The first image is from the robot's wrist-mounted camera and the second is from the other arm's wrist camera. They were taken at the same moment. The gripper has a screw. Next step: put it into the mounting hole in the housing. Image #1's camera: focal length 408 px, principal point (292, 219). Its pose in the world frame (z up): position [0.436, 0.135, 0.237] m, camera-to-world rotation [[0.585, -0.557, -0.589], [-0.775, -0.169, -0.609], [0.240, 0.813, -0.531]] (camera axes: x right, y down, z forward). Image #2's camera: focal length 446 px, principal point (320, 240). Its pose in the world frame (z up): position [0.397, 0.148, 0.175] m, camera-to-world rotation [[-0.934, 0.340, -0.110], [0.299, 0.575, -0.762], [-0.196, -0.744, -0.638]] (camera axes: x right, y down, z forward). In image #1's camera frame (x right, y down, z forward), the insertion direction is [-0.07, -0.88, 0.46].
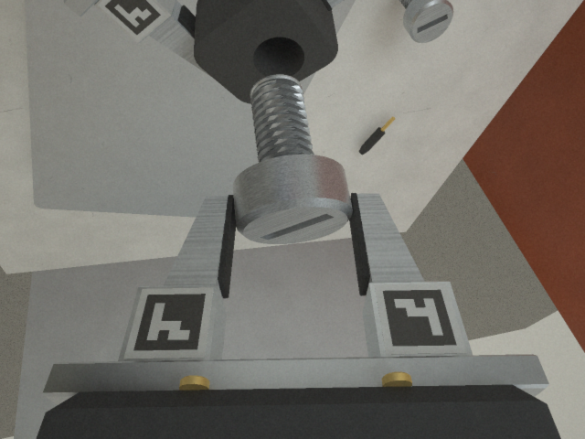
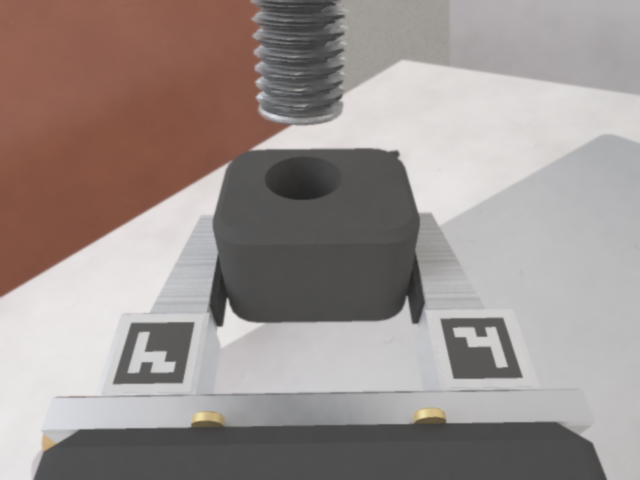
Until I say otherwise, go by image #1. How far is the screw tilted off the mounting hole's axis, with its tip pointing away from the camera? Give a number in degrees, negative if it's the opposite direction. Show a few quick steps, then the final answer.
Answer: Tip at (276, 91)
30 mm back along its center line: (289, 182)
If it were straight, that would be at (282, 175)
The difference has a component of 8.0 px further from the camera
At about 2.08 px/mm, that's 8.0 / 2.08 = 3.8 mm
Its rear end leans asin(3.8 / 30) = 7° that way, so its tip points nearer to the camera
=> -7

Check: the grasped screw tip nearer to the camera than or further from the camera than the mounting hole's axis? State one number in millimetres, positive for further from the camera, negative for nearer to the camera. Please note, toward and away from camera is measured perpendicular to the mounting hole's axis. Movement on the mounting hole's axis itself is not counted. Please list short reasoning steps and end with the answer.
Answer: Image #1: tip at (276, 91), mounting hole at (278, 59)
Image #2: tip at (300, 111), mounting hole at (303, 176)
Let g be the gap along the axis, d the offset away from image #1's camera, and s the offset to the right in image #1
s ≈ -1.6 mm
In image #1 it looks 8.7 mm out along the axis: 0.65 g + 0.76 d + 0.01 s = 8.7
In image #2 it looks -0.1 mm across the axis (right is positive): 0.58 d - 0.82 s = -0.1
Solving: g = 16.3 mm, d = -2.4 mm
=> -2.4
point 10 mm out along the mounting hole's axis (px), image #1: (280, 81)
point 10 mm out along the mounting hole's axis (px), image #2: (301, 134)
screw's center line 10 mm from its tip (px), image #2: (300, 53)
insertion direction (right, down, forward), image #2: [0.00, 0.75, 0.67]
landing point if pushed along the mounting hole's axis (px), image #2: (303, 184)
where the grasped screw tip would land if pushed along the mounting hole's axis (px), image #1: (273, 53)
